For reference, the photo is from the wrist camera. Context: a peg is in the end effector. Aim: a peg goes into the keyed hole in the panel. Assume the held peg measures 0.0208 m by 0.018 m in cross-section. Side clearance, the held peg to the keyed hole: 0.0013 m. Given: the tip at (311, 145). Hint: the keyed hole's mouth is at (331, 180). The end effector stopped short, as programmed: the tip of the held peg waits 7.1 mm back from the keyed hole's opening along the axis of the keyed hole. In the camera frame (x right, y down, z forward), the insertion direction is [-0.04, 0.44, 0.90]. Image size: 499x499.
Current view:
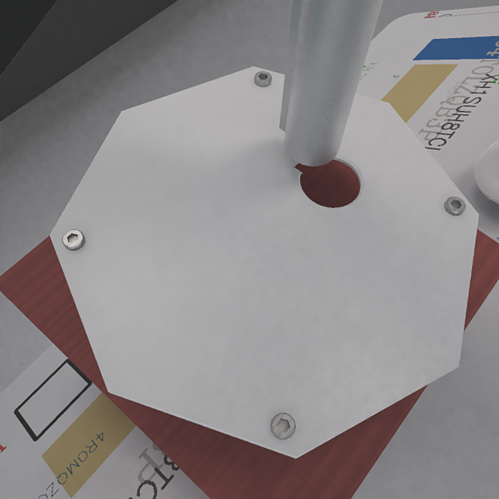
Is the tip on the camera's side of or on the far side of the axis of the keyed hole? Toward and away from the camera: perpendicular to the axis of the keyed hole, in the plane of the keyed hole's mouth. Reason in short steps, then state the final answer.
Tip at (311, 145), keyed hole at (331, 180)
Gap along the axis ≈ 7.1 mm
Pushed straight in, it lands at (308, 158)
Its miss has a component of 14.6 px away from the camera
Scale that way ≈ 2.43 px/mm
Offset = 14.6 / 2.43 = 6.0 mm
Answer: Far side
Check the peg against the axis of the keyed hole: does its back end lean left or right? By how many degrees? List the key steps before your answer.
Tip at (311, 145)
30 mm back along its center line: (325, 76)
If it were straight, that would be at (328, 75)
The difference has a component of 2.2 px left
At about 3.7 px/mm, that's 2.2 / 3.7 = 0.6 mm
Its back end leans asin(0.6 / 30) = 1° that way, so its tip points right
Answer: Left, 1°
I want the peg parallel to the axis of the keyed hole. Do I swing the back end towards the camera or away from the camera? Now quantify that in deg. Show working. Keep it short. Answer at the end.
Tip at (311, 145)
30 mm back along its center line: (325, 76)
If it were straight, that would be at (328, 75)
The difference has a component of 1.9 px towards the camera
At about 2.71 px/mm, that's 1.9 / 2.71 = 0.7 mm
Its back end leans asin(0.7 / 30) = 1° that way, so its tip points away from the camera
Answer: Away, 1°
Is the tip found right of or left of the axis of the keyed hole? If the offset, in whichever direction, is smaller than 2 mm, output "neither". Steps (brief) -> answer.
Tip at (311, 145), keyed hole at (331, 180)
Gap along the axis ≈ 7.1 mm
Pushed straight in, it lands at (308, 158)
Its miss has a component of 27.9 px left
Scale that way ≈ 2.99 px/mm
Offset = 27.9 / 2.99 = 9.3 mm
Answer: Left
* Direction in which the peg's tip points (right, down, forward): [-0.01, 0.43, 0.90]
